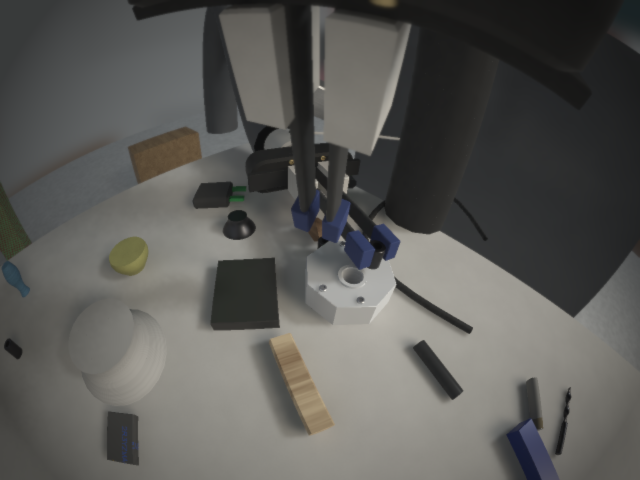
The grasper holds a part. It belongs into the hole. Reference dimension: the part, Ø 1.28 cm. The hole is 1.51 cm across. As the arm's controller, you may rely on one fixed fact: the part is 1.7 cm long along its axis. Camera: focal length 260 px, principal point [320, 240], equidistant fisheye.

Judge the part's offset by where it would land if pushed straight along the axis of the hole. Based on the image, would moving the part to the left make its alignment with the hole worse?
No

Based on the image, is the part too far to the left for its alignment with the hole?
No

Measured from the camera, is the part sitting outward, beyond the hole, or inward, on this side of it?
Outward

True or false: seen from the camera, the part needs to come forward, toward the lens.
True

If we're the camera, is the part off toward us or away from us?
away from us
